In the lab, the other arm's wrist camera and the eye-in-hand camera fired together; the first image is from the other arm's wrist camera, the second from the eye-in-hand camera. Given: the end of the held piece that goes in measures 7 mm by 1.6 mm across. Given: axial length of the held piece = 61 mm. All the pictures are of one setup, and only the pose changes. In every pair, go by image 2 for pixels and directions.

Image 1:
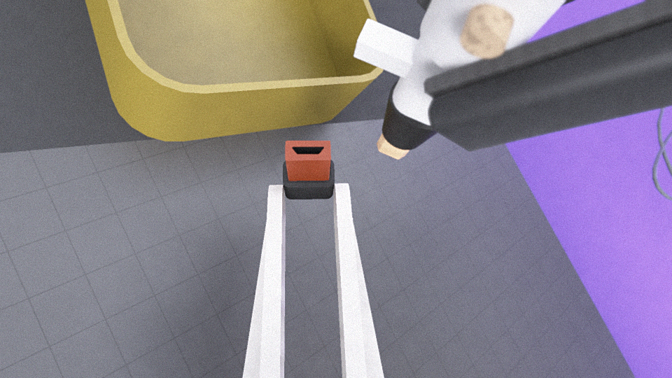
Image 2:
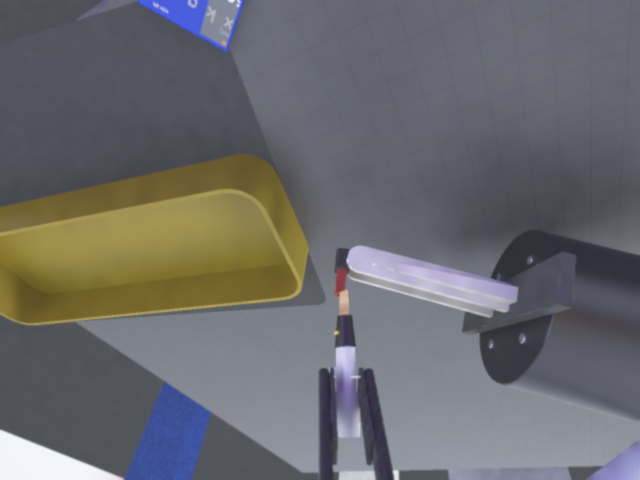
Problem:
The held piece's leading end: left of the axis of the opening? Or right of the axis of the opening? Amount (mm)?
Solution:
2.3 mm right
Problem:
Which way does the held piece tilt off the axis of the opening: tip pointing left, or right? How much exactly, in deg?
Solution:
7 deg left
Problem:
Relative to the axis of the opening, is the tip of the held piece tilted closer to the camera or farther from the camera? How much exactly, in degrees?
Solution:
2 deg farther
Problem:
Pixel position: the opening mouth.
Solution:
[339, 295]
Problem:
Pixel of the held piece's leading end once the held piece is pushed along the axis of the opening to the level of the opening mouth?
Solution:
[344, 288]
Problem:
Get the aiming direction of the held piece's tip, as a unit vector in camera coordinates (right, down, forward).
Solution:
[0.01, -0.93, 0.37]
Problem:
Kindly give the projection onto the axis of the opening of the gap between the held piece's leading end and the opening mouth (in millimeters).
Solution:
1.6

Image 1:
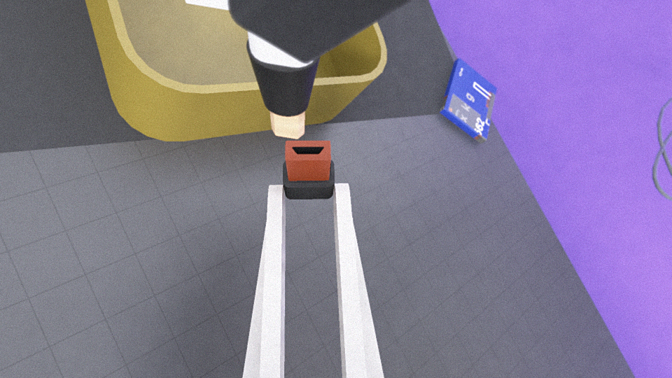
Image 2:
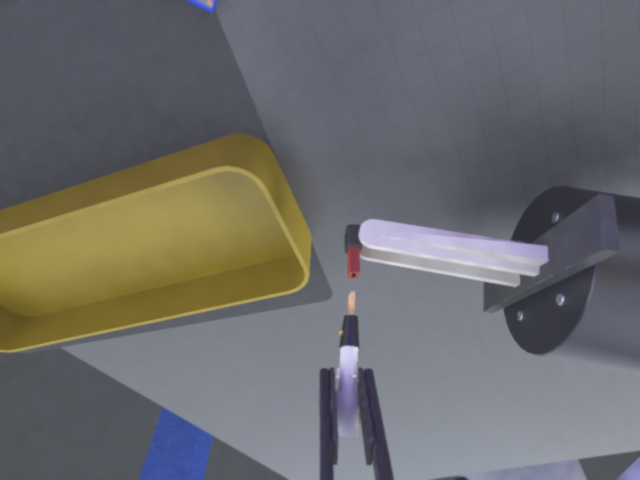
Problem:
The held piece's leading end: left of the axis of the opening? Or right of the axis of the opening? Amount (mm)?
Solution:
0.8 mm left
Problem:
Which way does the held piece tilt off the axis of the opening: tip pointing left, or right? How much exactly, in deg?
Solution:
3 deg right
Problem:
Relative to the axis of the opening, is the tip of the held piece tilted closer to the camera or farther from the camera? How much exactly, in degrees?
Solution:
2 deg farther
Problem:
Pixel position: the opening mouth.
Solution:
[353, 275]
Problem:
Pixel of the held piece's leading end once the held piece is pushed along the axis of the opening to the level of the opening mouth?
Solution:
[352, 277]
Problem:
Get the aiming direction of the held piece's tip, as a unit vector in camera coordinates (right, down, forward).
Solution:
[0.09, -0.91, 0.41]
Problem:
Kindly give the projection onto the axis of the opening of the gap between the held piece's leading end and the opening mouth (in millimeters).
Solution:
7.3

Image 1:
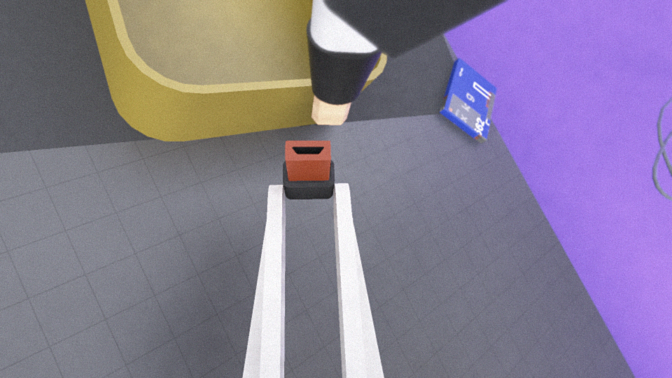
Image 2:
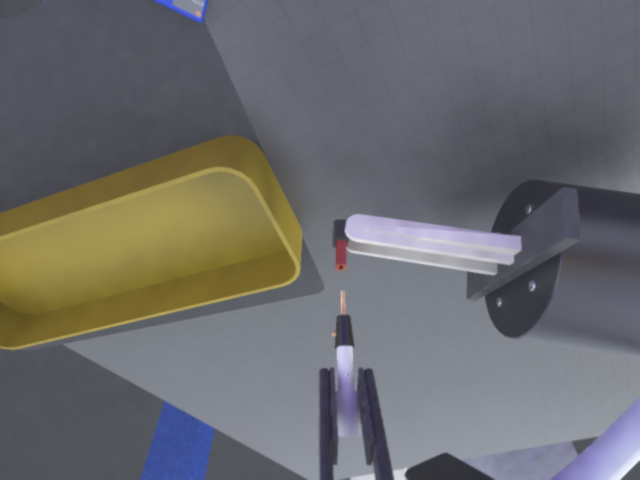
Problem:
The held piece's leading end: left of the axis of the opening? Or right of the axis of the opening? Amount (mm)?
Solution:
0.6 mm right
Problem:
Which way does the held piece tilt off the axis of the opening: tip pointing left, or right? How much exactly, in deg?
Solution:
1 deg left
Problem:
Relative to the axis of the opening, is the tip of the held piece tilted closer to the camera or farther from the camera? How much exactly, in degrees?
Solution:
4 deg farther
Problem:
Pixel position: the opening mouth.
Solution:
[341, 267]
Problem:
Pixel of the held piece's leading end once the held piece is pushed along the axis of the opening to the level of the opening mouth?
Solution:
[342, 264]
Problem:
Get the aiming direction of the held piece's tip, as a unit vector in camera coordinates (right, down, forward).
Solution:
[-0.01, -0.90, 0.43]
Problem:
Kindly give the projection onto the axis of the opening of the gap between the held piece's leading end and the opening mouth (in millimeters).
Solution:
14.0

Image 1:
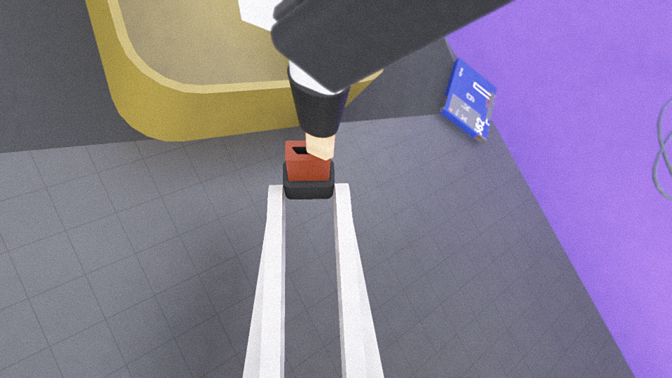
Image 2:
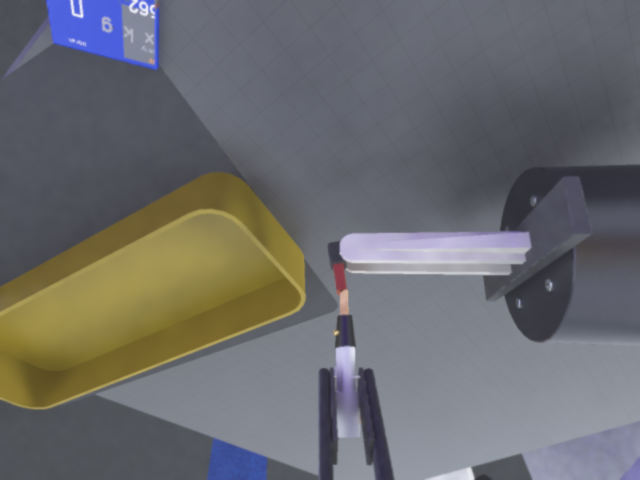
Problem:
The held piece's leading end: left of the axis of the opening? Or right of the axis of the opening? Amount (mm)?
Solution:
1.0 mm right
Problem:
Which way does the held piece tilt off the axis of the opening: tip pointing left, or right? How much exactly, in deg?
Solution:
7 deg right
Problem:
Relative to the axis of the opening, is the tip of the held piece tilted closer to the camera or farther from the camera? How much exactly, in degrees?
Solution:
0 deg
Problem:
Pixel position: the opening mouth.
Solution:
[342, 291]
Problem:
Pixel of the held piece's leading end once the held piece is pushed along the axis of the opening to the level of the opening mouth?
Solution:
[344, 290]
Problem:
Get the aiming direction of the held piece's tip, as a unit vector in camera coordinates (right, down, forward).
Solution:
[0.01, -0.93, 0.37]
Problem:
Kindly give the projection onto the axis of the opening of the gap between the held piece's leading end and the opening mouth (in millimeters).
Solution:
0.4

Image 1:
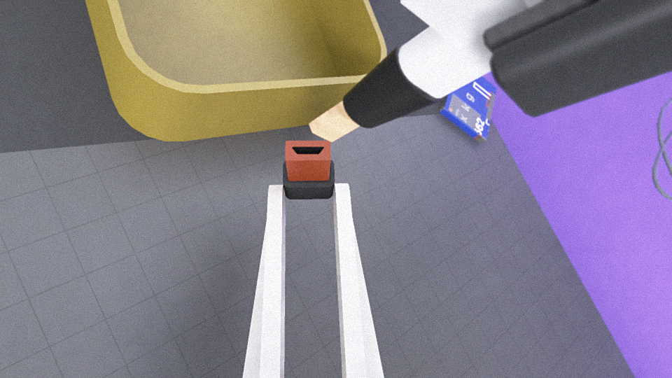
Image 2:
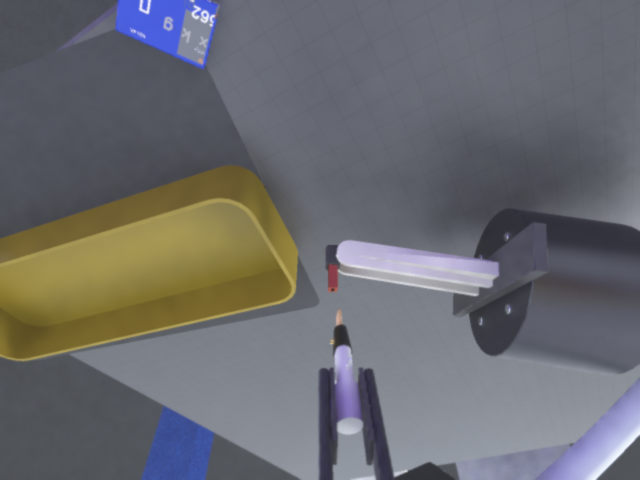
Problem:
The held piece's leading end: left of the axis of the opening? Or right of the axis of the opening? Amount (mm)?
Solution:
2.9 mm right
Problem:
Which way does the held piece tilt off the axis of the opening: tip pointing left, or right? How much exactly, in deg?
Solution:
3 deg left
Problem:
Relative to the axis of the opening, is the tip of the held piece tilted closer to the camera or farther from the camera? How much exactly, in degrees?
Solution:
35 deg farther
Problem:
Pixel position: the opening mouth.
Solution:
[332, 289]
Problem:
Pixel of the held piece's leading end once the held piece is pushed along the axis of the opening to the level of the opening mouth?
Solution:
[338, 288]
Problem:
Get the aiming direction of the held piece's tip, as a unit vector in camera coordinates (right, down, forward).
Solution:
[-0.03, -0.55, 0.83]
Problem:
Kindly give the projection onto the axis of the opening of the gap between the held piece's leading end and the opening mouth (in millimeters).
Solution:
13.3
